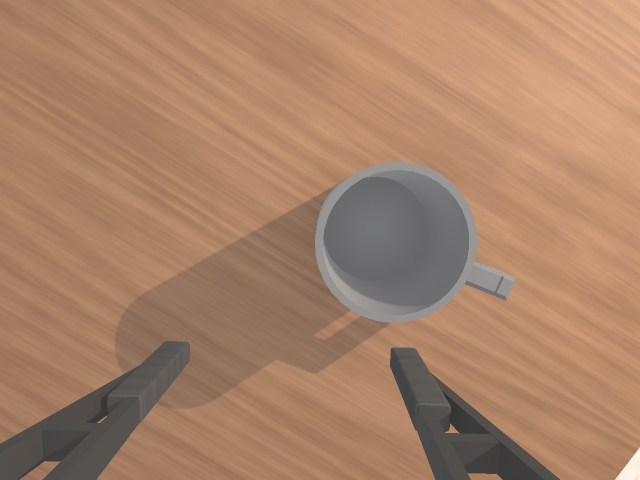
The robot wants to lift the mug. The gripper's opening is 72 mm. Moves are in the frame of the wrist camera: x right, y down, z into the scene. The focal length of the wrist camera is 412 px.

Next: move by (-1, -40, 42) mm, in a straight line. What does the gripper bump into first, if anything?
Nothing

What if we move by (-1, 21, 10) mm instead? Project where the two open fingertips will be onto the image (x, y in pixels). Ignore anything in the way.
(195, 399) and (382, 405)

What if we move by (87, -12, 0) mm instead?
(430, 317) and (630, 322)

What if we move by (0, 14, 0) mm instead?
(190, 392) and (390, 397)

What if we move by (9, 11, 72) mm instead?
(249, 336) and (383, 340)
